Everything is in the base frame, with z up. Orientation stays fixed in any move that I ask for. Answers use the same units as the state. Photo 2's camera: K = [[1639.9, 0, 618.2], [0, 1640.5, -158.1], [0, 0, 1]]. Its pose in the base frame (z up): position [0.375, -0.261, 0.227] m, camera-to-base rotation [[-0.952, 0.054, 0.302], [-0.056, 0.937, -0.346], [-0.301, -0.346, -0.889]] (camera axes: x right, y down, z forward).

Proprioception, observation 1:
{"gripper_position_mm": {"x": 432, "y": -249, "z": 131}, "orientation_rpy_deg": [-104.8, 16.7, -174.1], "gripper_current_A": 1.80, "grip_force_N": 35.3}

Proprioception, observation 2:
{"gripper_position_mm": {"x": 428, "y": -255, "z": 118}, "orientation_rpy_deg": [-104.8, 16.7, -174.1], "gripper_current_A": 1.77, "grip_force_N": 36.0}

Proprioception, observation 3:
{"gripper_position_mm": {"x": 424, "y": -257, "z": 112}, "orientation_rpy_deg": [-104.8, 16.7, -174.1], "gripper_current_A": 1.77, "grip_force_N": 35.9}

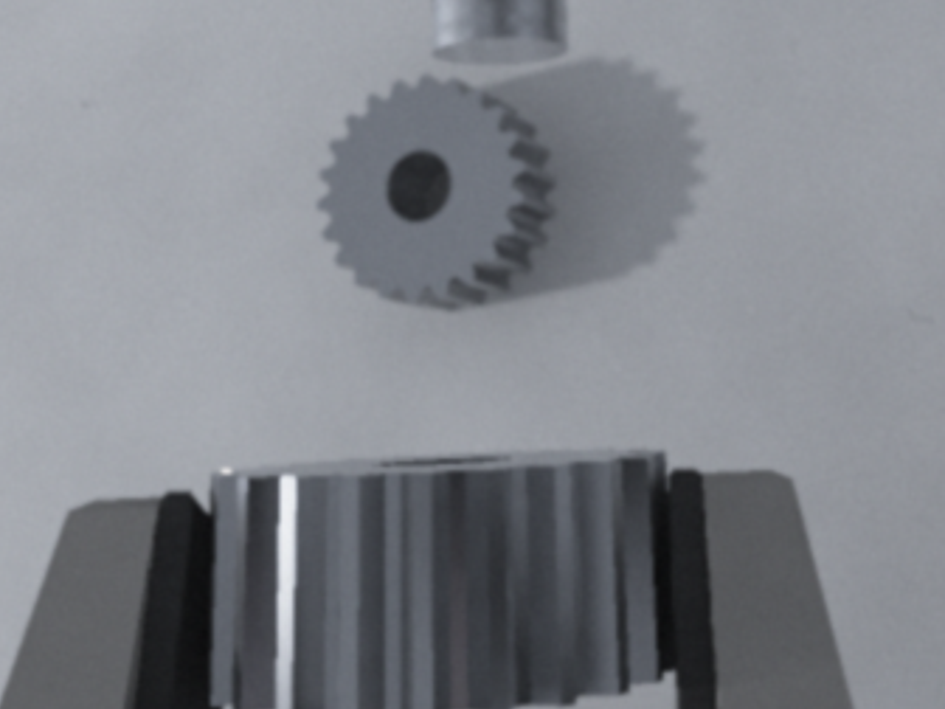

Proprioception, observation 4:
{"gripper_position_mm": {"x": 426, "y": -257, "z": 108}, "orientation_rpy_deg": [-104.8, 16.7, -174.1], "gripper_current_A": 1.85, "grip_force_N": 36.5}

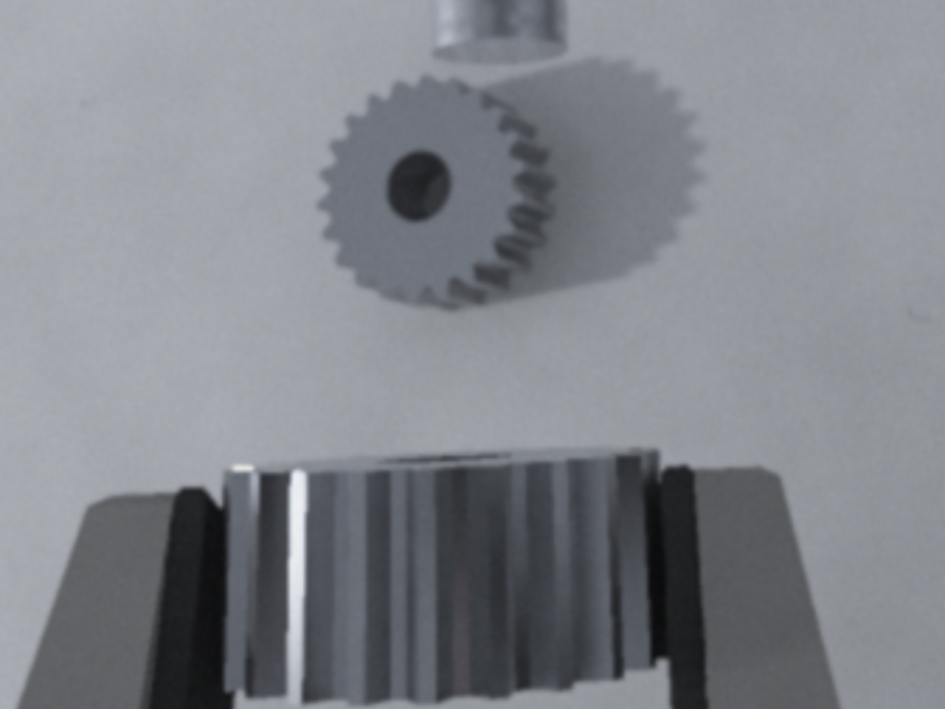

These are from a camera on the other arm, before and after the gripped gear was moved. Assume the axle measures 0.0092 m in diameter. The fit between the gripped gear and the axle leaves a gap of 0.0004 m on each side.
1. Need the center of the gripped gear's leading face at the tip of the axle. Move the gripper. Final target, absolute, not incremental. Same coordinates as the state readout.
{"x": 416, "y": -283, "z": 128}
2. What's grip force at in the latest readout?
36.5 N
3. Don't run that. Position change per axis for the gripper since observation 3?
{"x": 2, "y": 0, "z": -4}
